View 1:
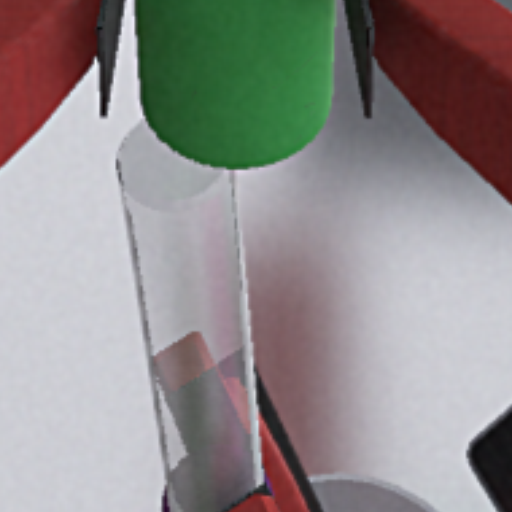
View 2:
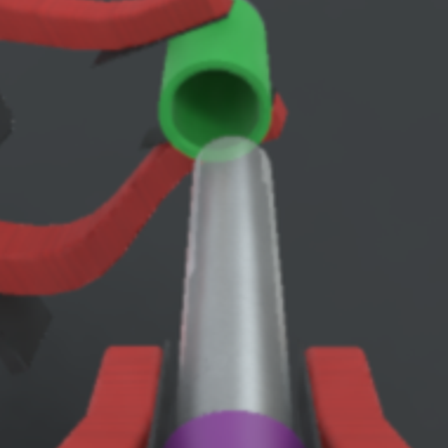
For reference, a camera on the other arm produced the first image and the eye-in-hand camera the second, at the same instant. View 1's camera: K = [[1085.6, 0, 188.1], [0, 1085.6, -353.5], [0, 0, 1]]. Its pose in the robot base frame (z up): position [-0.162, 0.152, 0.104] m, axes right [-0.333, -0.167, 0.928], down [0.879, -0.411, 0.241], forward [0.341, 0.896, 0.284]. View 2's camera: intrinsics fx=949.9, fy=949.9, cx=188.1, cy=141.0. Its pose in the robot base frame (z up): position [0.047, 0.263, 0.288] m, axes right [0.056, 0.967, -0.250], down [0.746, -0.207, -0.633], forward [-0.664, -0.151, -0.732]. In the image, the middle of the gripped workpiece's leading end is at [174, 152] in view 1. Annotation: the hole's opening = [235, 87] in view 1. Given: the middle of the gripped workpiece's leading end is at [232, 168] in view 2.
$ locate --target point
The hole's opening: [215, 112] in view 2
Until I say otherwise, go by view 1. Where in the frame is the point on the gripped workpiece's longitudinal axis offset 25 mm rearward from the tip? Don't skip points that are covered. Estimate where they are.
[191, 286]
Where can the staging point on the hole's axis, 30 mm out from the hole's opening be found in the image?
[237, 263]
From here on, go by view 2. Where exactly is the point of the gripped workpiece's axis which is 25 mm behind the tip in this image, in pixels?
[232, 237]
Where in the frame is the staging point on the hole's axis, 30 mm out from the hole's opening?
[212, 192]
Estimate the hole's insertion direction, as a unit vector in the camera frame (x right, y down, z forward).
[0.04, -0.46, 0.88]
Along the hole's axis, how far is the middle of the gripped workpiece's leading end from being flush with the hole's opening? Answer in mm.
10.7 mm
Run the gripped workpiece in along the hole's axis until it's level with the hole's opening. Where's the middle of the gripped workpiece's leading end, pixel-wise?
[232, 142]
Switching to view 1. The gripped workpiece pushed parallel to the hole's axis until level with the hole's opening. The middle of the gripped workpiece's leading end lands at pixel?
[171, 85]
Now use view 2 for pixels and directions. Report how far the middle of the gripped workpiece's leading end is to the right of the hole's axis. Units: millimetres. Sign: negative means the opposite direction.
3.4
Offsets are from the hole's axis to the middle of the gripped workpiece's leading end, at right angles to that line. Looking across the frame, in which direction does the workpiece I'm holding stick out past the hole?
To the right.
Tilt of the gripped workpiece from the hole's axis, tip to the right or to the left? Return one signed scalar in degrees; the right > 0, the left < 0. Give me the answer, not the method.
0
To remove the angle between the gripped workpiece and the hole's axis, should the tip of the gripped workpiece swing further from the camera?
no
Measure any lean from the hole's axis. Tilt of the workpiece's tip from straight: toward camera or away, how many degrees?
Away, 3°
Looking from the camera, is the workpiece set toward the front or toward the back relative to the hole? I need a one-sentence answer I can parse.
It is set toward the back.
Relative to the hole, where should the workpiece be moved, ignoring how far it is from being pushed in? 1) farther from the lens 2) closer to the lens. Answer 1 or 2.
2
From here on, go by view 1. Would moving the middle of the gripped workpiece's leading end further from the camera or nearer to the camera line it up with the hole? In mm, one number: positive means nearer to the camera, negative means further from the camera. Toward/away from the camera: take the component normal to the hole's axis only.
0.6
